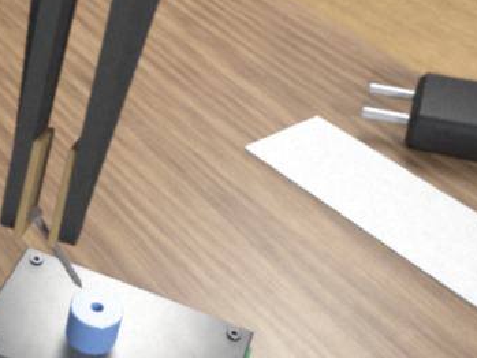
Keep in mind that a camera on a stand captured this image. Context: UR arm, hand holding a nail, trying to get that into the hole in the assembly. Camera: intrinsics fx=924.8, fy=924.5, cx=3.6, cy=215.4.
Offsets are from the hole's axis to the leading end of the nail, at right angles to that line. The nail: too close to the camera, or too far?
Too close
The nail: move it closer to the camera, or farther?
Farther
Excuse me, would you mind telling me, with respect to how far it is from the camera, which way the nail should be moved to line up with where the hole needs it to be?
Farther from the camera
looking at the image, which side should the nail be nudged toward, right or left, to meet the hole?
right
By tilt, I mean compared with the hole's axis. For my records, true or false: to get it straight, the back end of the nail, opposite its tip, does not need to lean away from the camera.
False
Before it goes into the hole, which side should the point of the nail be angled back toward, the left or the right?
It should be angled back toward the left.
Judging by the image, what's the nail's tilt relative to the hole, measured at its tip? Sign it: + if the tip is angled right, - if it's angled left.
30°
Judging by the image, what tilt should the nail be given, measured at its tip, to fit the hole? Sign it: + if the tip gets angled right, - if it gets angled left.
-30°
